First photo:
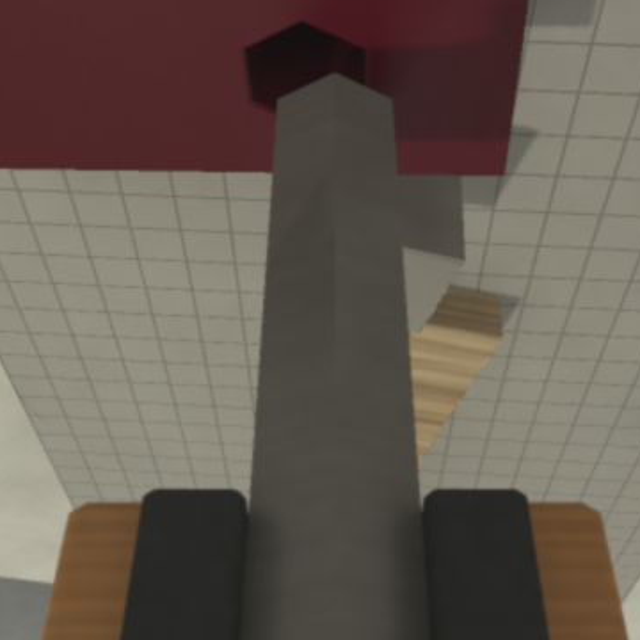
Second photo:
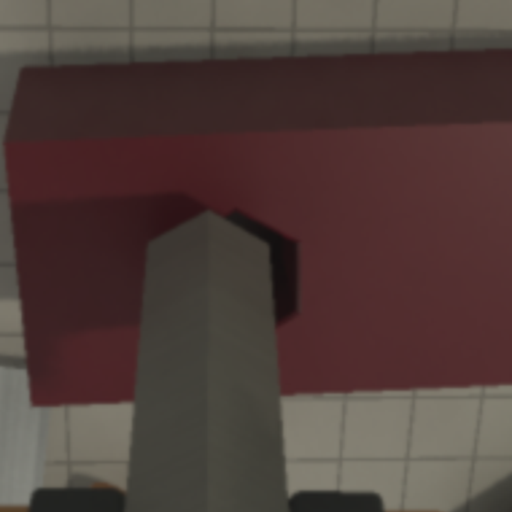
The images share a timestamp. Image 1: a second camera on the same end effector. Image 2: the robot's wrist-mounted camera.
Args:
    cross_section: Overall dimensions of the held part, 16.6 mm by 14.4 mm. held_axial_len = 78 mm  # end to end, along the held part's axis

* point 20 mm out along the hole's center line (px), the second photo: [249, 345]
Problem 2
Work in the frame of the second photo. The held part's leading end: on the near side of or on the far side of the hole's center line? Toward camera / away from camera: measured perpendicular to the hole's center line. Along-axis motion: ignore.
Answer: near side
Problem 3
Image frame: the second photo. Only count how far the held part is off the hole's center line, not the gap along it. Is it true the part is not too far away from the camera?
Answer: Yes
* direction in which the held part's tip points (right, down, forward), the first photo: [0.00, -0.70, 0.72]
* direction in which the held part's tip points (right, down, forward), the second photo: [0.00, -0.61, 0.79]
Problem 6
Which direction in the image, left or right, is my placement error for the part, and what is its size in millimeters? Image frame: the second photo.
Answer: Left, 3.4 mm
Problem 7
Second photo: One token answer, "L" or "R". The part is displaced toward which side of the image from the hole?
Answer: L
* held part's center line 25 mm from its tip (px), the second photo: [207, 370]
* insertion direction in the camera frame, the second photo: [-0.06, -0.56, 0.83]
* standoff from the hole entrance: 4.4 mm
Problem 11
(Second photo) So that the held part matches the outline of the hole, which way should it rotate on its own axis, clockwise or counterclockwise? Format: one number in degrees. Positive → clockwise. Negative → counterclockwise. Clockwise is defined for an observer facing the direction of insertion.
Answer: -2
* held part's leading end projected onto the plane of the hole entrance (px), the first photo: [336, 95]
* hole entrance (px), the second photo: [237, 281]
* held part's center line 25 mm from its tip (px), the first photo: [334, 264]
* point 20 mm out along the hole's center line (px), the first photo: [293, 191]
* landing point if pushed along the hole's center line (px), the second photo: [205, 259]
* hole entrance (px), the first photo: [306, 77]
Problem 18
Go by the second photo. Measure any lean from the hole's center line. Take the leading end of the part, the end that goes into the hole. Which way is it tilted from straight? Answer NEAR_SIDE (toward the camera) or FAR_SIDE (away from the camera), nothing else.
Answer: NEAR_SIDE
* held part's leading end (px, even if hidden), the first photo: [334, 118]
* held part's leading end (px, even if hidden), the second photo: [207, 272]
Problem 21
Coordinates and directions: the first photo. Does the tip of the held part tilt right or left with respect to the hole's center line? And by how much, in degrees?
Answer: 3° left
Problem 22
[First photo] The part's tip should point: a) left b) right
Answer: b
